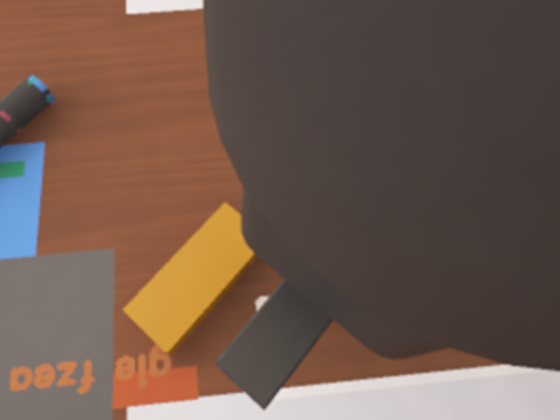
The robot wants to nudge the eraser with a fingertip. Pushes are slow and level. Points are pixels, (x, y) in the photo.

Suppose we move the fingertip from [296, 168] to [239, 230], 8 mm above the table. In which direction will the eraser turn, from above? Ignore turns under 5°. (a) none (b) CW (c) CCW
a
